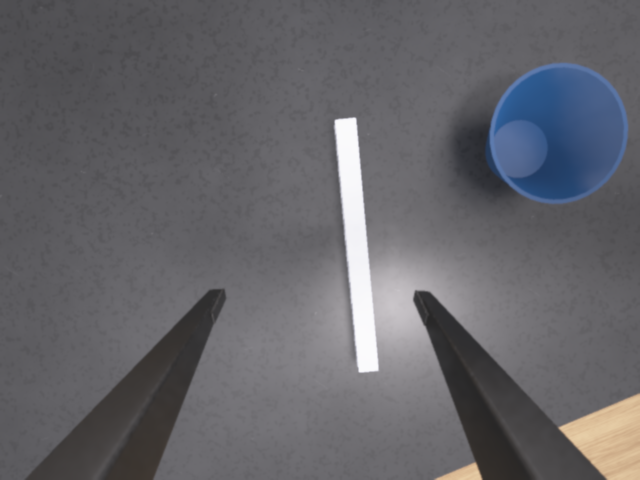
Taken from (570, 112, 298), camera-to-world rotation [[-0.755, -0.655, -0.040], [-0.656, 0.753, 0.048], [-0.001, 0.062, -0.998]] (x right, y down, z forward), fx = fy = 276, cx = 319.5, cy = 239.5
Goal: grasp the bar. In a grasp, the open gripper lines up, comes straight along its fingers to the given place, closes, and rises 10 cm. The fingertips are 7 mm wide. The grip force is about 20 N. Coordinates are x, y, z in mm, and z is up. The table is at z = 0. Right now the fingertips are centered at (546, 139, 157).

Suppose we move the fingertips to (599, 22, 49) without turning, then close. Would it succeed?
No

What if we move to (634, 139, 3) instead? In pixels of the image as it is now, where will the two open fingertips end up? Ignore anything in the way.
(211, 202) and (303, 203)

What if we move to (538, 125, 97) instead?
(275, 265) and (407, 266)

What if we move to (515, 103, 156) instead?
(317, 279) and (504, 280)

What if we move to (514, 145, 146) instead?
(269, 332) and (441, 334)

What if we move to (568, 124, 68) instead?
(254, 234) and (370, 235)

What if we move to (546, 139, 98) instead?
(253, 272) and (386, 273)

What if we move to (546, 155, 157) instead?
(206, 315) and (393, 316)

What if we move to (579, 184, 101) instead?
(178, 289) and (312, 291)
